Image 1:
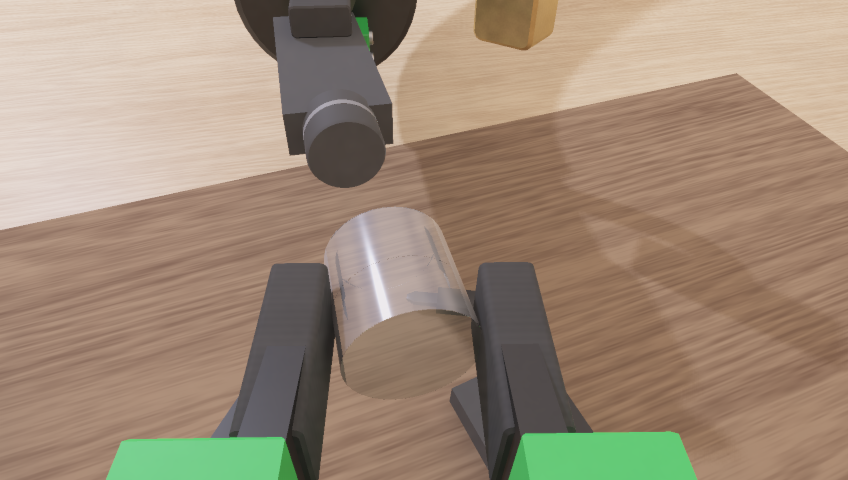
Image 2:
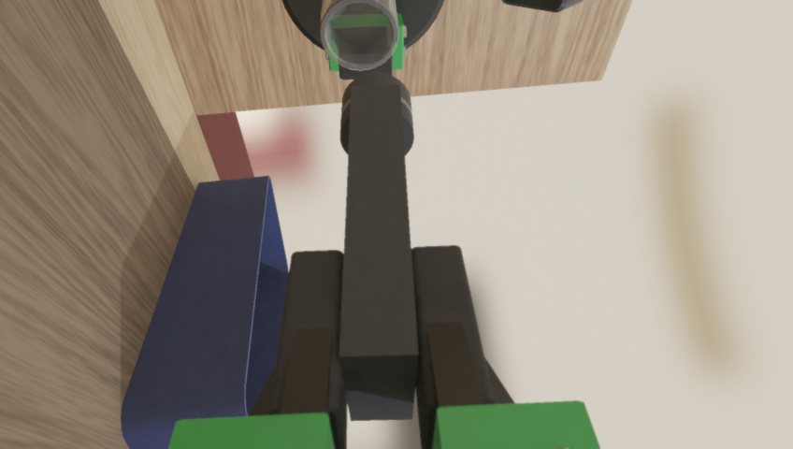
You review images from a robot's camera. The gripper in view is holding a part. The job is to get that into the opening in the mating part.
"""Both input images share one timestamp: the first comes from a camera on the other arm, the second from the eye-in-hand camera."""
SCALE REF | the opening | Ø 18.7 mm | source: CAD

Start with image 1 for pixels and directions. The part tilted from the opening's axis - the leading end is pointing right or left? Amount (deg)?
0 degrees
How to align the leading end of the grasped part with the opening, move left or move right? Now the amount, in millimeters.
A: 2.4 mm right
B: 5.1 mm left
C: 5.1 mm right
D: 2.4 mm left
A
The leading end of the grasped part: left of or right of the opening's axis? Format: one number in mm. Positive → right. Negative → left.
-2.4
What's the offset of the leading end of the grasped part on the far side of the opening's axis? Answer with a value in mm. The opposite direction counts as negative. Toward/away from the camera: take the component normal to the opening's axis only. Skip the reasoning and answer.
-4.5
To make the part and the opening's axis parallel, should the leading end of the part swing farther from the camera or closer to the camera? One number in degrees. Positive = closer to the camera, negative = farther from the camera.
-1
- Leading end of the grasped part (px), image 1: (347, 156)
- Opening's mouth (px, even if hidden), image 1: (385, 253)
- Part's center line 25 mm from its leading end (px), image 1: (333, 104)
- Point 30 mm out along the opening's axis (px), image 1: (360, 164)
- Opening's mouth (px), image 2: (359, 35)
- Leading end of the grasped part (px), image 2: (376, 101)
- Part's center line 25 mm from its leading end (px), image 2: (377, 167)
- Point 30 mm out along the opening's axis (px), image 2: (360, 97)
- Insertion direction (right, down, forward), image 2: [-0.05, -0.76, 0.65]
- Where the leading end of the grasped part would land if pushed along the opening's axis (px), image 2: (373, 45)
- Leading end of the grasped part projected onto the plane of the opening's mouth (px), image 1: (367, 239)
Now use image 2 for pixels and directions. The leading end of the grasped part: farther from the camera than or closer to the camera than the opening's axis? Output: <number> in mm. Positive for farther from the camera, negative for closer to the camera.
+3.0
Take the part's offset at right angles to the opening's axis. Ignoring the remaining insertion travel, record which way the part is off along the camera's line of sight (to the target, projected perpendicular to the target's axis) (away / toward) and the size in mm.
Away, 3.0 mm
